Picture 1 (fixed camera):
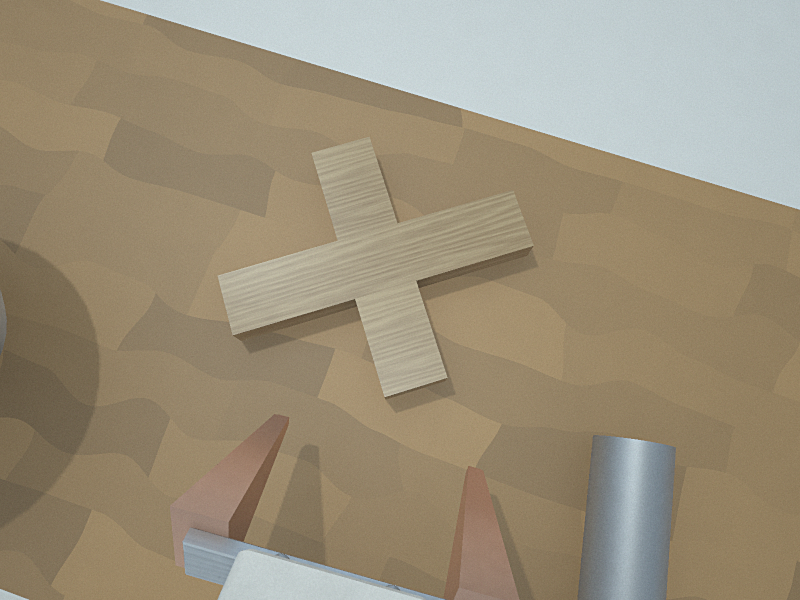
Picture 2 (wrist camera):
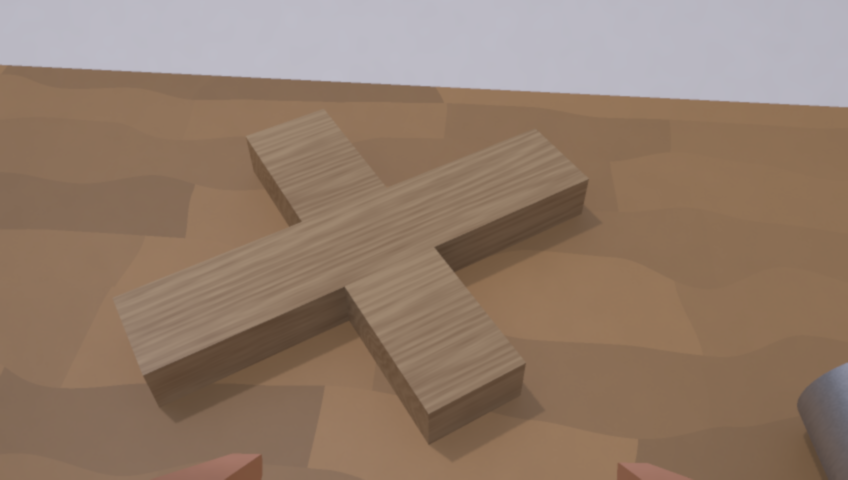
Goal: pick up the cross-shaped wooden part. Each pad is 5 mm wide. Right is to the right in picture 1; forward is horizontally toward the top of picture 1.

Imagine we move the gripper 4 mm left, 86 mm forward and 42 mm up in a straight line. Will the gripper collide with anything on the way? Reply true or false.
false
